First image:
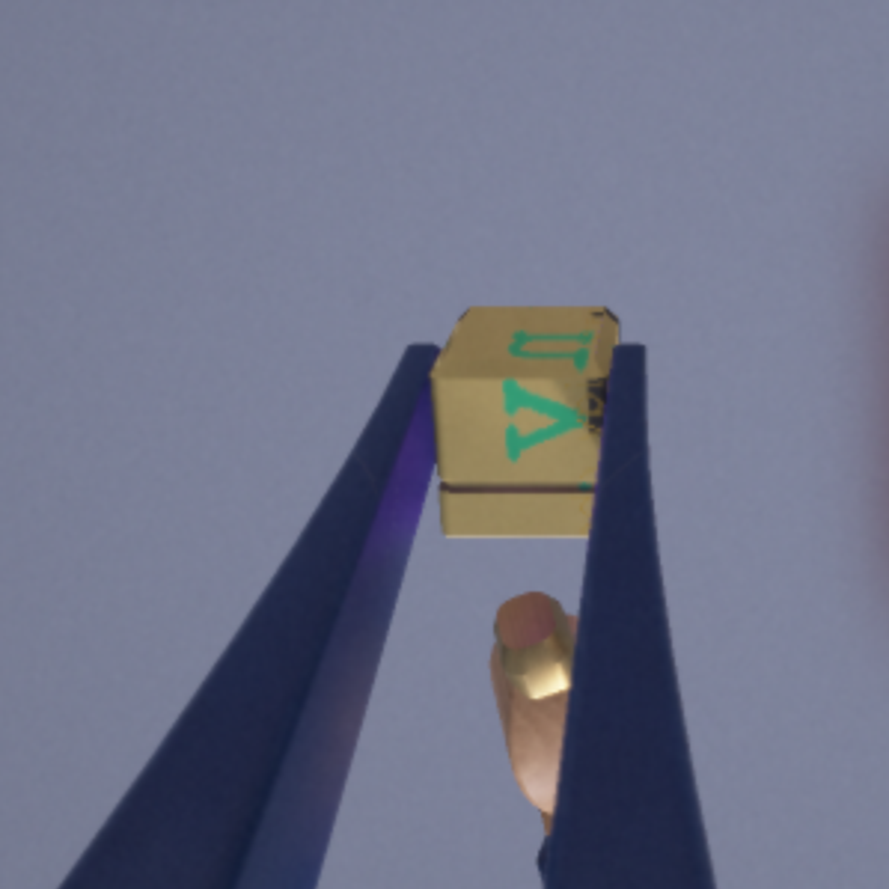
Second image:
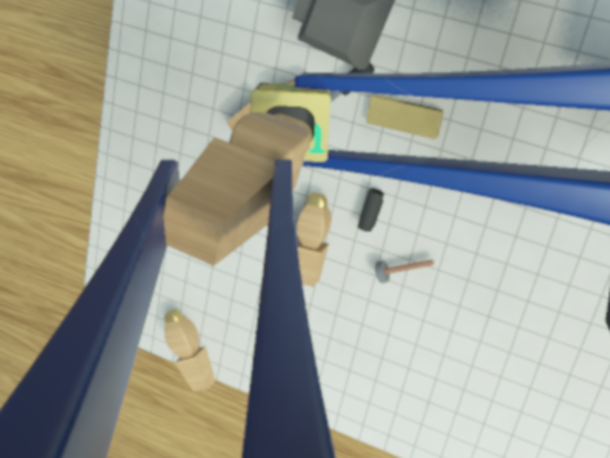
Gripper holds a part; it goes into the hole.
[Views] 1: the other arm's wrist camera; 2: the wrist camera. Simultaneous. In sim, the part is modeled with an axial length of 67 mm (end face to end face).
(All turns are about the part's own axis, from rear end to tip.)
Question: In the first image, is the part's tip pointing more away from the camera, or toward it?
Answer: Toward

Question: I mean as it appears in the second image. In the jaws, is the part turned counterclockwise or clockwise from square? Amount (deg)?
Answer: Clockwise, 16 degrees
